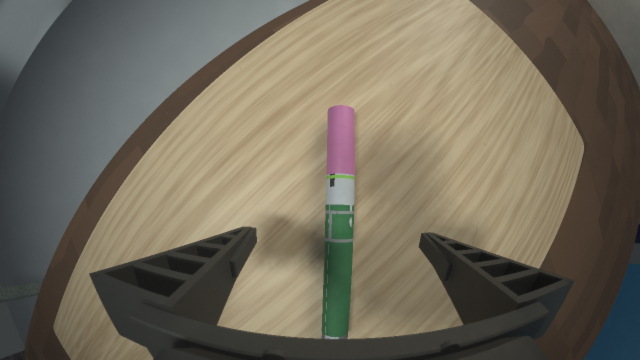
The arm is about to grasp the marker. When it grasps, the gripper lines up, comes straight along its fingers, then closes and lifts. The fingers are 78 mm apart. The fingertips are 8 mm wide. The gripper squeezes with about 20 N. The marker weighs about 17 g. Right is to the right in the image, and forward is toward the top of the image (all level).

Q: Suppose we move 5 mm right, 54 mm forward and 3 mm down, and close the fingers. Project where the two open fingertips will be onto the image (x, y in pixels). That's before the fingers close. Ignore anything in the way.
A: [272, 124] and [421, 133]

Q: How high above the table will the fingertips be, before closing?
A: 29 mm

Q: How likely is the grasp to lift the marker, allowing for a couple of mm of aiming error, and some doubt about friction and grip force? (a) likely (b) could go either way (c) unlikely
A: c

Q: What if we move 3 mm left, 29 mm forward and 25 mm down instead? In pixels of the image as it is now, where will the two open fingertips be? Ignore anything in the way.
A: [264, 180] and [397, 185]

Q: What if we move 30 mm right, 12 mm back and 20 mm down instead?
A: [321, 254] and [449, 252]

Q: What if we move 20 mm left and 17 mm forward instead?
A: [218, 198] and [380, 206]

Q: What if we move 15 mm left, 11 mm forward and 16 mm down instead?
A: [238, 211] and [381, 218]

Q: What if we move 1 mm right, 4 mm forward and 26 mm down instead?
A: [270, 223] and [403, 227]

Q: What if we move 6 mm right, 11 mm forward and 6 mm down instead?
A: [272, 212] and [425, 217]
